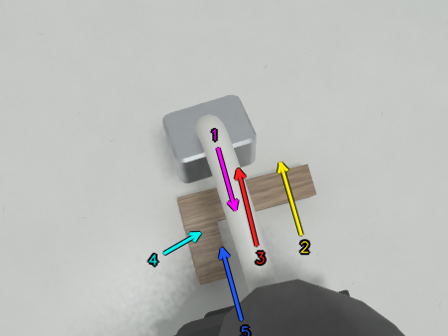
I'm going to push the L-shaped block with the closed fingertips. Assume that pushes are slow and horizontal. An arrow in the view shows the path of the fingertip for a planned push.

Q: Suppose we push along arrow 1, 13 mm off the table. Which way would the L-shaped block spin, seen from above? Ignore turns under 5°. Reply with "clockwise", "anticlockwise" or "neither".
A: neither
